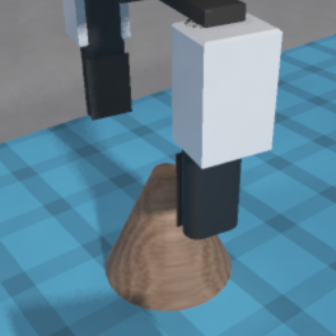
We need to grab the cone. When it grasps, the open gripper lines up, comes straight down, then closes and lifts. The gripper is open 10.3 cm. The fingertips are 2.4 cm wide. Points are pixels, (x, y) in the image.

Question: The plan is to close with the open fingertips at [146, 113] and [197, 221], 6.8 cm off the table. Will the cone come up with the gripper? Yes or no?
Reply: No
